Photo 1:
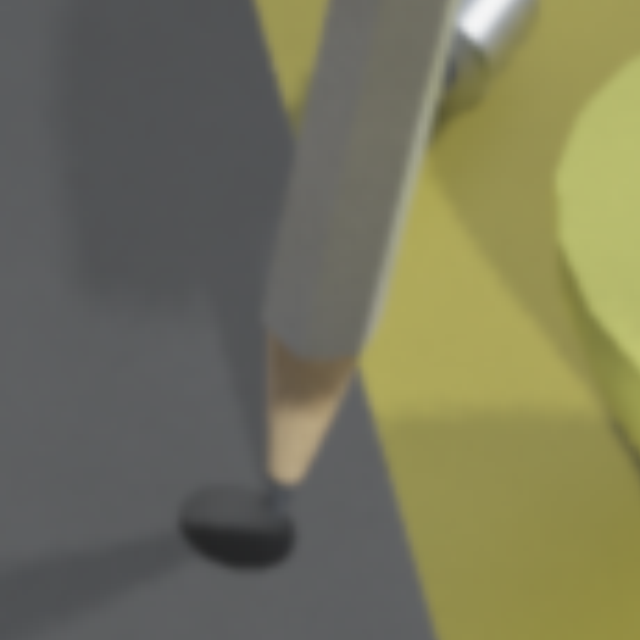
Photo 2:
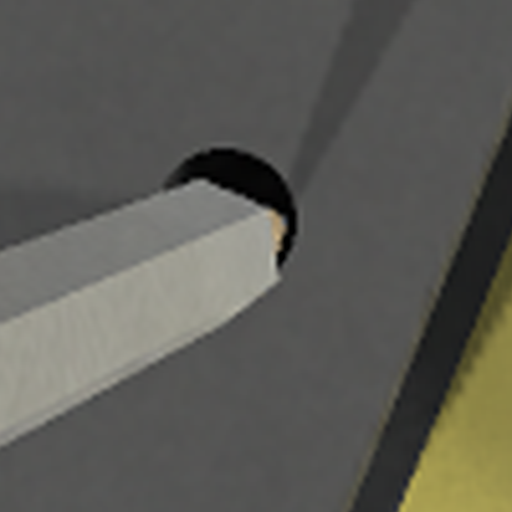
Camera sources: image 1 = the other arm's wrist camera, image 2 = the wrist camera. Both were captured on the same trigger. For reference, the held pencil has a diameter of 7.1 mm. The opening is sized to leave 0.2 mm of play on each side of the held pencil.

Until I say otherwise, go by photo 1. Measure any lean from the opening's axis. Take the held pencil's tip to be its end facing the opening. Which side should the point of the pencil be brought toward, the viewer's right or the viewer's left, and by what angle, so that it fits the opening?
The viewer's left, 4°
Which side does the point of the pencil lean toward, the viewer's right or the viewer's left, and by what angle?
The viewer's right, 4°
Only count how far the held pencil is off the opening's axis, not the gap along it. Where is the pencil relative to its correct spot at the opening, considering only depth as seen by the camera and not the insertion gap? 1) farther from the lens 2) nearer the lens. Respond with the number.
1
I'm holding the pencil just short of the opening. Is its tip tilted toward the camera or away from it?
Away from the camera.
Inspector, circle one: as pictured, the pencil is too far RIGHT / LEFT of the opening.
Right
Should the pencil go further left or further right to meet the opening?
left
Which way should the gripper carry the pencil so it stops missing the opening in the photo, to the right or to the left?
It should carry it to the left.
